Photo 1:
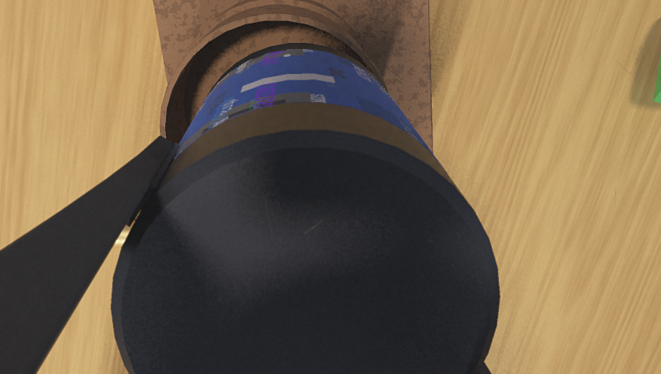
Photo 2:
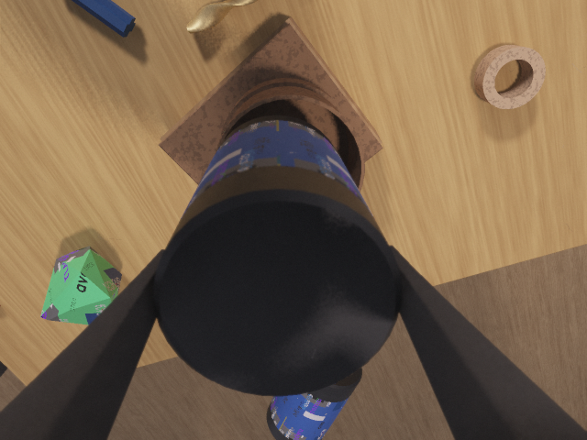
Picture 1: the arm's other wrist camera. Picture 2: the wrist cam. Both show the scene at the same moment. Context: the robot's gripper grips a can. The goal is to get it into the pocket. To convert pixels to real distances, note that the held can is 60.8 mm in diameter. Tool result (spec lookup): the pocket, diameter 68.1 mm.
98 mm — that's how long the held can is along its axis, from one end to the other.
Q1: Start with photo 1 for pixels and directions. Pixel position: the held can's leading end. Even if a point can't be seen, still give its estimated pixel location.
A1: (299, 144)

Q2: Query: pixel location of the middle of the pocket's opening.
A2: (278, 135)

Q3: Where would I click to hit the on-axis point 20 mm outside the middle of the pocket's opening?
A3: (277, 154)

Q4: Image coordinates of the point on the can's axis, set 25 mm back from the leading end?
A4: (300, 171)

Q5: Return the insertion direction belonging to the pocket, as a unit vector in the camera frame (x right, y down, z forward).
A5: [-0.06, -0.34, 0.94]

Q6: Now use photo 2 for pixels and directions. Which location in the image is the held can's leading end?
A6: (277, 181)

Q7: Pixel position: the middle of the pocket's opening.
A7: (289, 173)

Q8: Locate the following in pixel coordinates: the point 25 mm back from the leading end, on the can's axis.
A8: (277, 200)

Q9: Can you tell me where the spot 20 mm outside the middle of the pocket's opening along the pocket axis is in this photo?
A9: (291, 187)

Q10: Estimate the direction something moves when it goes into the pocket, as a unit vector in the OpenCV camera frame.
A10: [-0.04, -0.41, 0.91]

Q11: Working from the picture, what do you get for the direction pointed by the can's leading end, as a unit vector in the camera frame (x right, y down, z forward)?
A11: [-0.04, -0.41, 0.91]

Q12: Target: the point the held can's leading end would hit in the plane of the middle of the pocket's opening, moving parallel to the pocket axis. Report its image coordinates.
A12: (277, 177)

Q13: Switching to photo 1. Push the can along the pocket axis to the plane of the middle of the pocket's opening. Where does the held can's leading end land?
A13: (298, 140)

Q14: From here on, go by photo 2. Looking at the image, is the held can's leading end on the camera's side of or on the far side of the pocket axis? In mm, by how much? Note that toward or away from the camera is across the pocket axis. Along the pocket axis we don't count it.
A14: 2 mm to the far side

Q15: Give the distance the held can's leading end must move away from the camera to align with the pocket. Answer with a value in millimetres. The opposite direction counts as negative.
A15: -2

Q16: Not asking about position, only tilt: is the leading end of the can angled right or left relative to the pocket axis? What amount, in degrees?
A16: 0°
